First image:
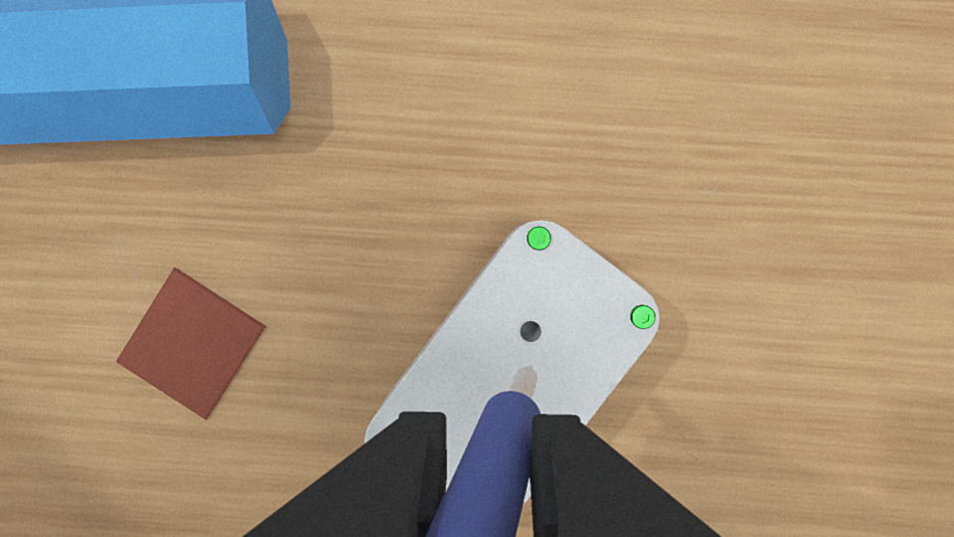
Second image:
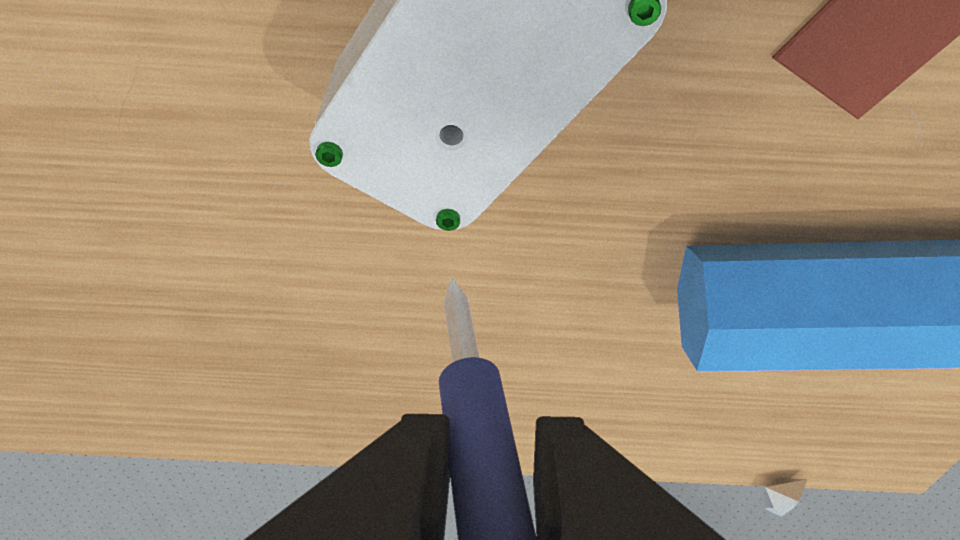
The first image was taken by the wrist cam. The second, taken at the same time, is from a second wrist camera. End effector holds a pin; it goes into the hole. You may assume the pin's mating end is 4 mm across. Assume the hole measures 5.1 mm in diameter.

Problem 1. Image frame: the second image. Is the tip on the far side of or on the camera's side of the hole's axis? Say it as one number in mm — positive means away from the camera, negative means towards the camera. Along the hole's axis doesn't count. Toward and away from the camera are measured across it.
0
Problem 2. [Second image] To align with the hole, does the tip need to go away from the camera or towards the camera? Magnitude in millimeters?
0 mm
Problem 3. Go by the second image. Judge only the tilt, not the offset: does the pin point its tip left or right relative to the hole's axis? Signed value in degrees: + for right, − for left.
-8
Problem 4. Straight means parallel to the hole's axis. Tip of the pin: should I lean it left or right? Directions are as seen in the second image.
Right.
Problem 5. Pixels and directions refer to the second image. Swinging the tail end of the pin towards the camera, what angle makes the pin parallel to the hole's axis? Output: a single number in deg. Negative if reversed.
-9
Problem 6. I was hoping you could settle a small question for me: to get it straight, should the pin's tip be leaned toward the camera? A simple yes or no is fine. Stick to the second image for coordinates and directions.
Yes
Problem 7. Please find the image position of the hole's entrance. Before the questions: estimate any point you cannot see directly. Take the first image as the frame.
[530, 332]
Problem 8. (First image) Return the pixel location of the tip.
[530, 366]
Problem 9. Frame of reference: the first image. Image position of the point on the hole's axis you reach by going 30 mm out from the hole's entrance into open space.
[539, 354]
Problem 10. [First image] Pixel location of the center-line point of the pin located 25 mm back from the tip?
[510, 424]
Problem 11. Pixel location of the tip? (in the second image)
[452, 279]
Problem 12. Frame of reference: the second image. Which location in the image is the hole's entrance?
[451, 137]
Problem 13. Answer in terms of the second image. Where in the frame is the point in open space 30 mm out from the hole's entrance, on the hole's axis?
[442, 234]
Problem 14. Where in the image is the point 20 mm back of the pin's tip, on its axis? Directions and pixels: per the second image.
[466, 364]
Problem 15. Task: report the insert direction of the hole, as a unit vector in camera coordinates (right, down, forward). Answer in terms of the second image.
[0.02, -0.71, 0.70]
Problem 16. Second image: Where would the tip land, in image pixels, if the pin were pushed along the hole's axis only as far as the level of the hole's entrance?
[462, 137]
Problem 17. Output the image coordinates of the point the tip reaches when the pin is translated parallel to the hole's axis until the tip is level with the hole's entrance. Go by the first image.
[521, 332]
